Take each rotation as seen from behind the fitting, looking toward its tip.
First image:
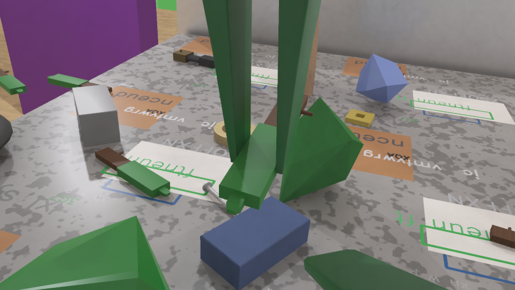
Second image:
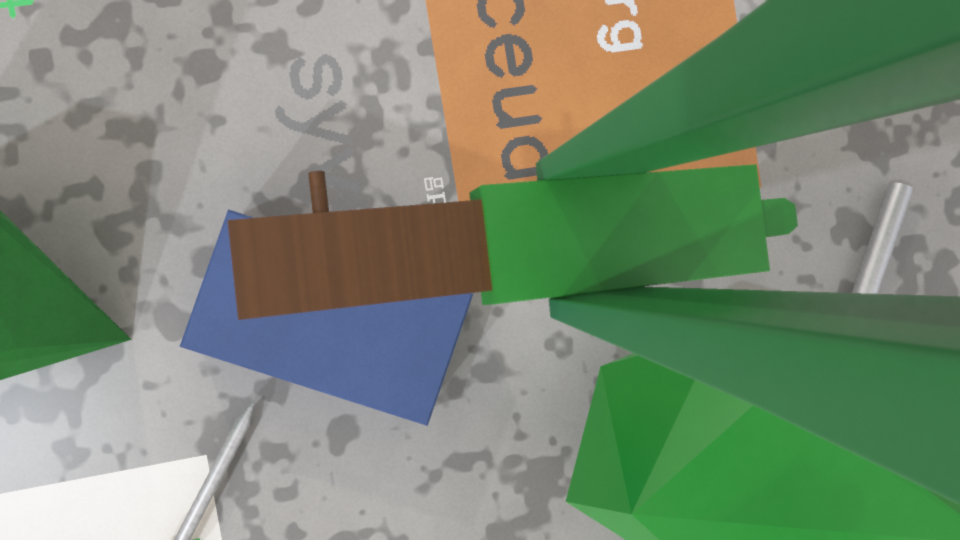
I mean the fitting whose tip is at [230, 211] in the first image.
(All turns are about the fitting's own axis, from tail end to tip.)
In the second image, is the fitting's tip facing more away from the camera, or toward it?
away

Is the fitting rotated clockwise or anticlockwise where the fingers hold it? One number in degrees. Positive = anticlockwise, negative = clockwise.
4
